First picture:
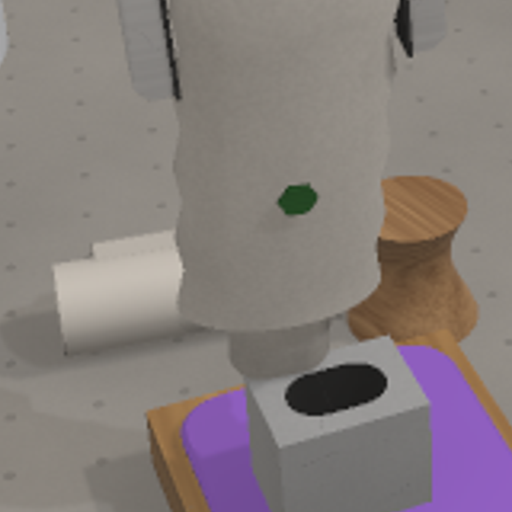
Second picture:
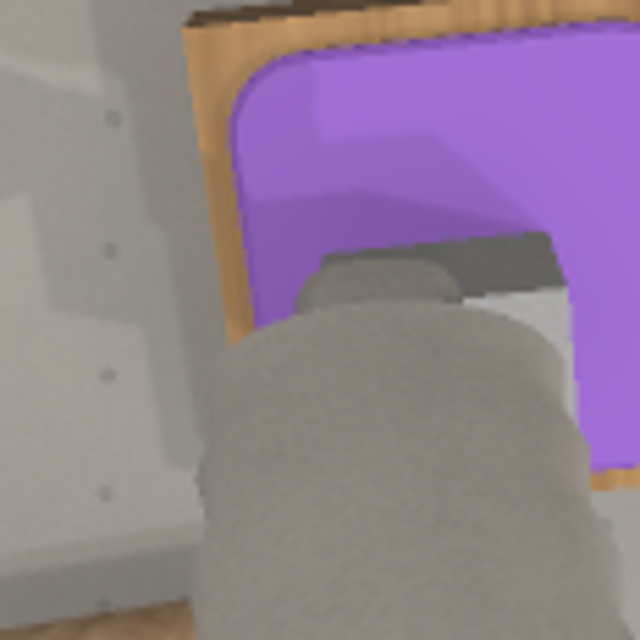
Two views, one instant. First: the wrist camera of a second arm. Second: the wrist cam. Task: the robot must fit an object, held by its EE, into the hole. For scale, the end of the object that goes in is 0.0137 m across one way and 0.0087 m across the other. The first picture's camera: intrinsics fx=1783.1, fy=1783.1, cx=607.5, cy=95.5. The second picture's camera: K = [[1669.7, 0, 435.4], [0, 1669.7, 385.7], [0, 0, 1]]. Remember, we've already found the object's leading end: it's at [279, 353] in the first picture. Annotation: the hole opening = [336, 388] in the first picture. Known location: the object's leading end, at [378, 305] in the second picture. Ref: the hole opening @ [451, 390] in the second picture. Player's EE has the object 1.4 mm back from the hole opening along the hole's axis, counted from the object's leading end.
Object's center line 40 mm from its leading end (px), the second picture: [409, 610]

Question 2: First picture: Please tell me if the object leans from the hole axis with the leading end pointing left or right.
Left

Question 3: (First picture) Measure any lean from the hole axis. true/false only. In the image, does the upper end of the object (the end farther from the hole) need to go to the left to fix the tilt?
true

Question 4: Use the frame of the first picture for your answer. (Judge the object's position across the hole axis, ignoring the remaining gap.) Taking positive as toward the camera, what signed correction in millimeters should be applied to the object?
+6.9 mm
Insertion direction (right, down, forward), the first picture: [-0.04, 0.85, 0.52]

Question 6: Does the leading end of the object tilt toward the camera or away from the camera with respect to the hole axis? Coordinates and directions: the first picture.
Away

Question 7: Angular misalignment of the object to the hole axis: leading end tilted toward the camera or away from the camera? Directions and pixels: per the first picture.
Away

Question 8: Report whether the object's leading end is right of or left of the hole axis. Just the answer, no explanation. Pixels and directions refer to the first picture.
Left

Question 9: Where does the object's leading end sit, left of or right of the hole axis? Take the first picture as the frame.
Left
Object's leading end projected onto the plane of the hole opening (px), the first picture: [279, 361]
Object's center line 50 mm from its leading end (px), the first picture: [285, 69]

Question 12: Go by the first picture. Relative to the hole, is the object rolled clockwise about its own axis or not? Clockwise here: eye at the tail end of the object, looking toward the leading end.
Yes

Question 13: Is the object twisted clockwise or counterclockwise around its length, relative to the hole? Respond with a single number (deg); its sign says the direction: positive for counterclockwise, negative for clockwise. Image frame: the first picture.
-4
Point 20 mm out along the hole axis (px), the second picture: [463, 489]
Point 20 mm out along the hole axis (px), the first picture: [329, 269]
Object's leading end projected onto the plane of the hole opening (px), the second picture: [378, 300]
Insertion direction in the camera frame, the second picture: [-0.04, -0.35, 0.93]
